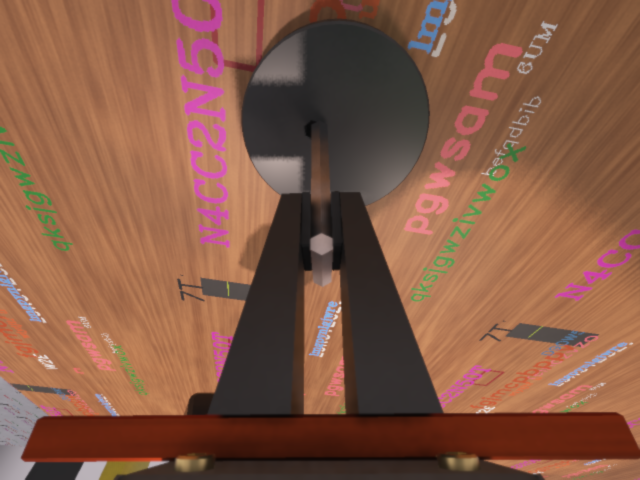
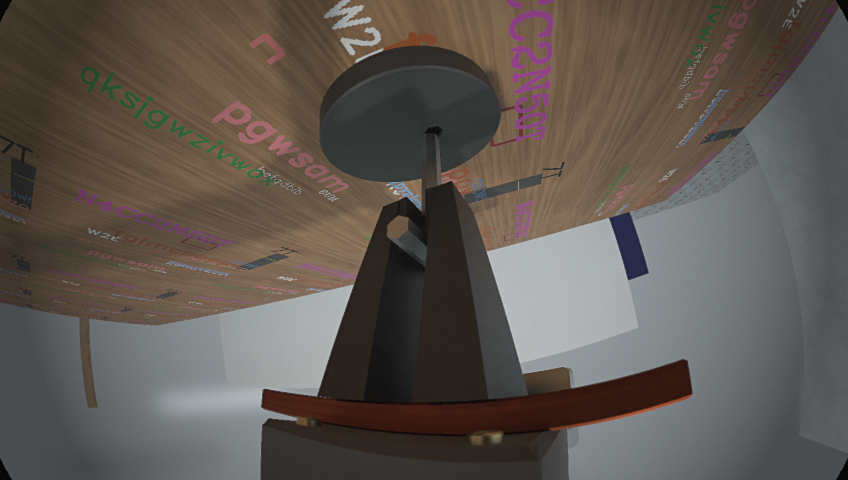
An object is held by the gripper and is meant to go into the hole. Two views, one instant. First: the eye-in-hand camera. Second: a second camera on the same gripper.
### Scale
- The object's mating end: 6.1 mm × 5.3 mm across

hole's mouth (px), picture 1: (313, 130)
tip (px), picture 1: (319, 127)
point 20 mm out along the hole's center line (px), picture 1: (309, 155)
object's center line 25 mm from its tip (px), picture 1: (320, 183)
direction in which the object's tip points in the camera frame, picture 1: [-0.01, -0.85, 0.52]
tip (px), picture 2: (430, 138)
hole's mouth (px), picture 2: (433, 132)
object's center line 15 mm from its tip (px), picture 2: (431, 168)
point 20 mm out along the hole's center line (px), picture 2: (446, 181)
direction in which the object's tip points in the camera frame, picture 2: [-0.01, -0.85, 0.52]
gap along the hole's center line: 1.0 mm
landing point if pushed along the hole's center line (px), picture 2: (429, 136)
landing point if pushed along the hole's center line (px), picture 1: (319, 126)
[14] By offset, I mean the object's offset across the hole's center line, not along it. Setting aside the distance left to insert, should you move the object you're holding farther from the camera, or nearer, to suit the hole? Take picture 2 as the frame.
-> Nearer
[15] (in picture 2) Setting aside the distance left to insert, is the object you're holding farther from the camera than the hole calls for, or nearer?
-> Farther
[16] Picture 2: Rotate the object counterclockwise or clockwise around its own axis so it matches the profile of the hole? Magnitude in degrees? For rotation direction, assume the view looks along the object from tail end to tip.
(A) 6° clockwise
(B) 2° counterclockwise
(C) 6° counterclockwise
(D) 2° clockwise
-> C
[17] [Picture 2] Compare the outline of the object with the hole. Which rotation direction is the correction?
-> Counterclockwise
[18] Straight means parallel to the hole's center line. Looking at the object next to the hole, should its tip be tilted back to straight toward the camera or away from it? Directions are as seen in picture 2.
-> Its tip should be tilted back toward the camera.
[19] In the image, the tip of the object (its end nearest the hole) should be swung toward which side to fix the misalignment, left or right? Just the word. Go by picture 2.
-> left
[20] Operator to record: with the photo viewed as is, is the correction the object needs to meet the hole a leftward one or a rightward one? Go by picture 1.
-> Leftward
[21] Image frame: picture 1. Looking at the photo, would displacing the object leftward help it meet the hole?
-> Yes
